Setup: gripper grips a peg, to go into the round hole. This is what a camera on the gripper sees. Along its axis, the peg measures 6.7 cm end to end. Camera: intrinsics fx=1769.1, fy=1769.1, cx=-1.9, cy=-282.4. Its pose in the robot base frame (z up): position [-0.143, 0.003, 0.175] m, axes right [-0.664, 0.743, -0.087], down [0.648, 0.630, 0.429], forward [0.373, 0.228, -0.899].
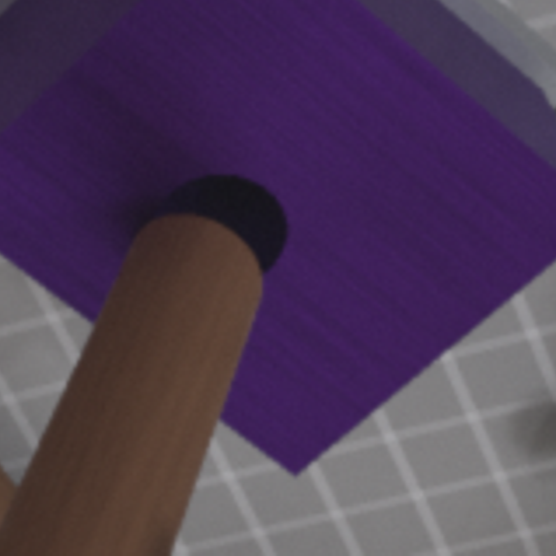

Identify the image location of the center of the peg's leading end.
(195, 272)
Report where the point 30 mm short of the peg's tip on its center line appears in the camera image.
(107, 488)
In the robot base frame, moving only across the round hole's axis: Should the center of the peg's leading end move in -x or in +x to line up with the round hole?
-x
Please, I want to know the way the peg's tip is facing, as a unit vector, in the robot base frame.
[-0.13, 0.24, -0.96]
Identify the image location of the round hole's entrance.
(219, 232)
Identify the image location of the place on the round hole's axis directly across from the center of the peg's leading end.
(223, 257)
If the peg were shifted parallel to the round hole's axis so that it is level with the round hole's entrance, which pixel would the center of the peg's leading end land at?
(191, 248)
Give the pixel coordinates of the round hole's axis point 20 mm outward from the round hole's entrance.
(244, 366)
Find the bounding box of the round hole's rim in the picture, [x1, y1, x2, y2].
[150, 174, 287, 289]
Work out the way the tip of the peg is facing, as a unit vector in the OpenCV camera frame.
[0.35, -0.34, 0.87]
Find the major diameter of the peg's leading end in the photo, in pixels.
140 px
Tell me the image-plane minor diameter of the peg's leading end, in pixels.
106 px
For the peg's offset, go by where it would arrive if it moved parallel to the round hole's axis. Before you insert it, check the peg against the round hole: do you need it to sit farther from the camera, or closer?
Closer
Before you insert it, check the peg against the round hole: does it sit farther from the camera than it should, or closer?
Farther
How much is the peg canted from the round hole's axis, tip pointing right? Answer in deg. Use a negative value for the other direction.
20
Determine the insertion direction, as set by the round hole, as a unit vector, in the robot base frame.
[0.13, 0.00, -0.99]
